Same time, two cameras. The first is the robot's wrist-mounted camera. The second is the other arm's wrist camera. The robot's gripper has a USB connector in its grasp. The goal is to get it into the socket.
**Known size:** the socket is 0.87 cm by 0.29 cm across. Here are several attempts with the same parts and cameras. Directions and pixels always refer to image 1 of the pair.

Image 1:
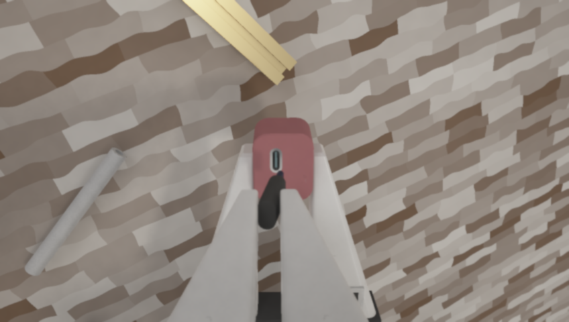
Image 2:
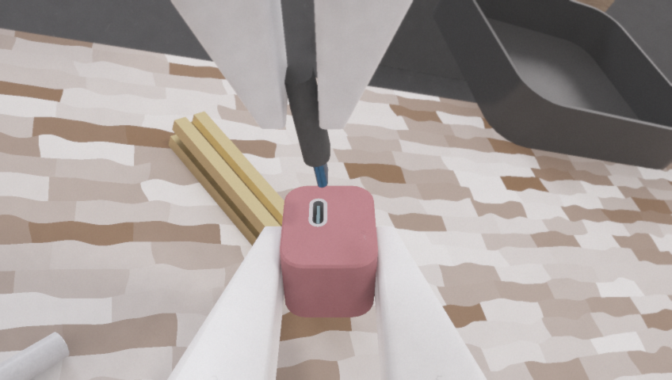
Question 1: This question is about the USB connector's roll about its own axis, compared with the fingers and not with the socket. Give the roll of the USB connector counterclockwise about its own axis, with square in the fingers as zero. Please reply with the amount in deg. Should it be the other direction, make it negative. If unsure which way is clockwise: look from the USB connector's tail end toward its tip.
0
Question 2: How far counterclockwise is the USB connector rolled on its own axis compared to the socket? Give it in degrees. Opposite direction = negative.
0
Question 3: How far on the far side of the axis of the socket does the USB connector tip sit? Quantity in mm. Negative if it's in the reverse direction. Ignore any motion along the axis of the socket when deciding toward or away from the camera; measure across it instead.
2.2
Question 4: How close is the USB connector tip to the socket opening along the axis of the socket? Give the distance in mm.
13.7 mm

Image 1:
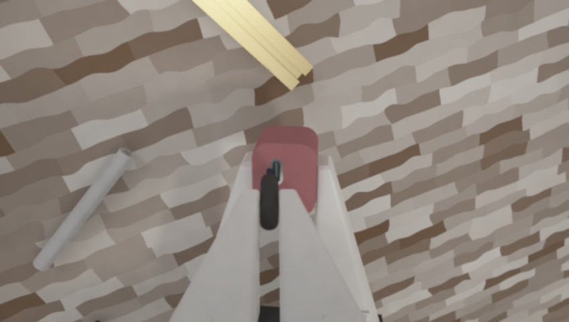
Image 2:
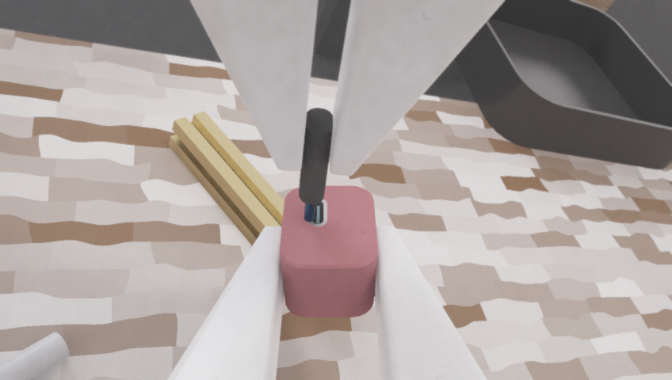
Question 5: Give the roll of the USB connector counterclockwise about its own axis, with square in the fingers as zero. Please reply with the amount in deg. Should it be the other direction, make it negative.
0
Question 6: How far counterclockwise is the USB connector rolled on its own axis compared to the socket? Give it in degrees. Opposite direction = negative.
0
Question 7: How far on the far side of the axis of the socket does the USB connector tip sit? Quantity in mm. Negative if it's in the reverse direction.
2.1
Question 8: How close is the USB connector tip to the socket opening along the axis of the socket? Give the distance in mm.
2.0 mm

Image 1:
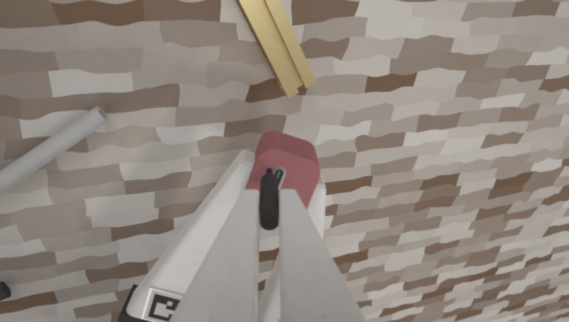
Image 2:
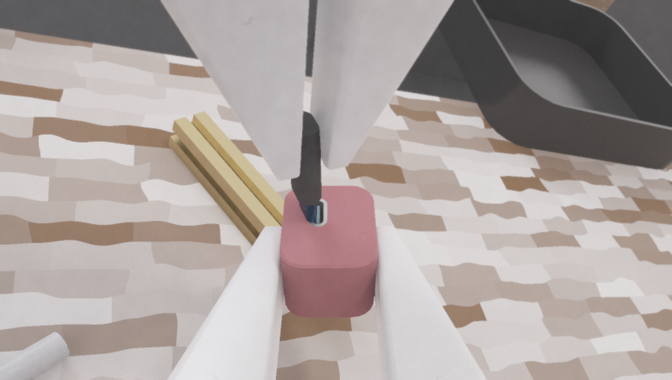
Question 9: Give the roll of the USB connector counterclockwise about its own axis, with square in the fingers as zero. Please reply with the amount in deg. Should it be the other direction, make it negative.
2
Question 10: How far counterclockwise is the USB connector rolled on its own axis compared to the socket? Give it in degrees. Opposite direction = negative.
21
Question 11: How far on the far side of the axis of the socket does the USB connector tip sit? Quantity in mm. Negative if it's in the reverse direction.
-0.8
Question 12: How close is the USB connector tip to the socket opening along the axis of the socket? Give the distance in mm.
0.1 mm

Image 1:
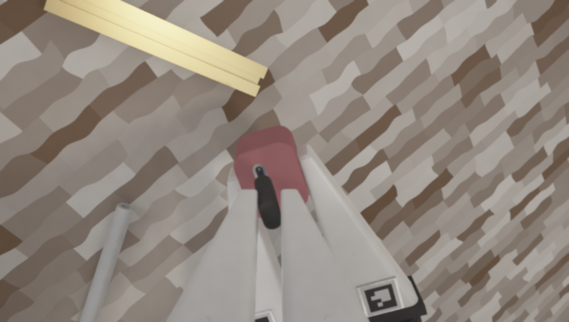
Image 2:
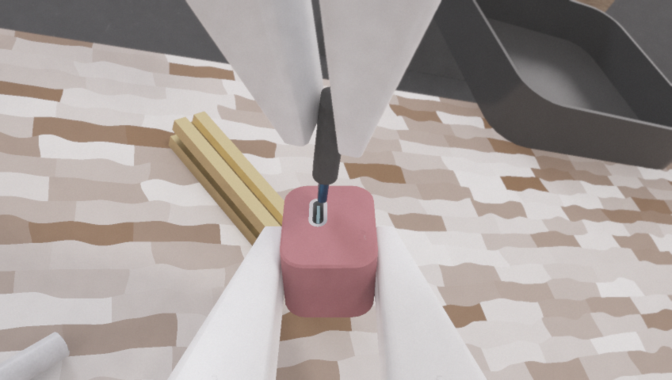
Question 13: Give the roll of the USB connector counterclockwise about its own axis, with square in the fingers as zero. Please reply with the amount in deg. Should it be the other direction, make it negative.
17
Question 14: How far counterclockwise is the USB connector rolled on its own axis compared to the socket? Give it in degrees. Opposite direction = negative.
-1
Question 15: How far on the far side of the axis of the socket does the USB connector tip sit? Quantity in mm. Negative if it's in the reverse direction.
-1.4
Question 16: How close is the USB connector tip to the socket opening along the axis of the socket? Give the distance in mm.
6.0 mm
